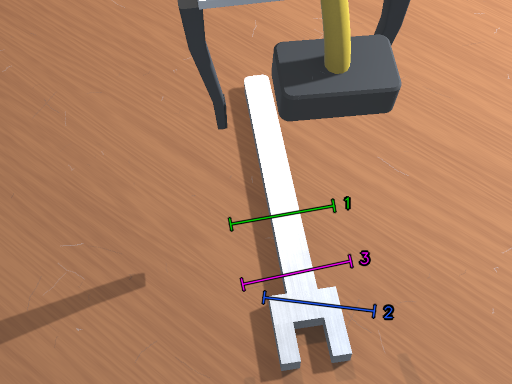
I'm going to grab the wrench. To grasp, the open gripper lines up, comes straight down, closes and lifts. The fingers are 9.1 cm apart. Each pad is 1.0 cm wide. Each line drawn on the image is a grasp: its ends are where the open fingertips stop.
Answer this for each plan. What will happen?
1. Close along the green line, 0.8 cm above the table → It's held firmly, and lifts cleanly.
